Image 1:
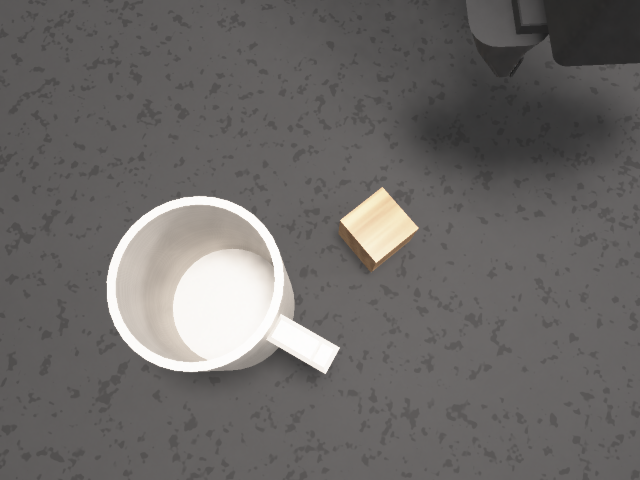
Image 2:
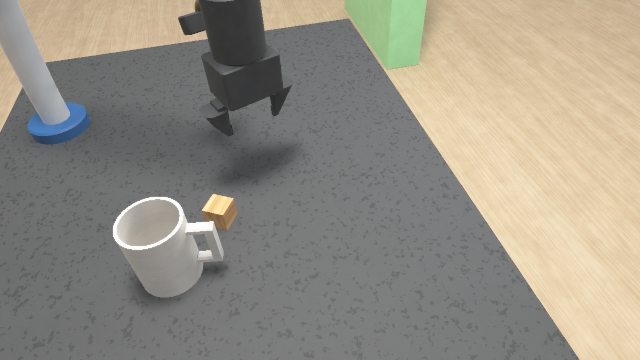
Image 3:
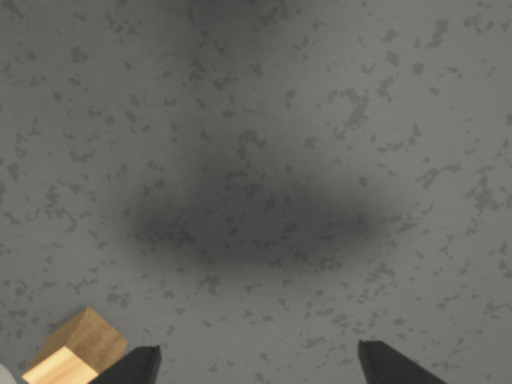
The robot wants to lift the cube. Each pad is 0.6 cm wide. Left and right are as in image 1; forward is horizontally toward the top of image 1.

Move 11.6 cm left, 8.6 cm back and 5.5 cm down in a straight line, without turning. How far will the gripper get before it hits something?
About 11.2 cm
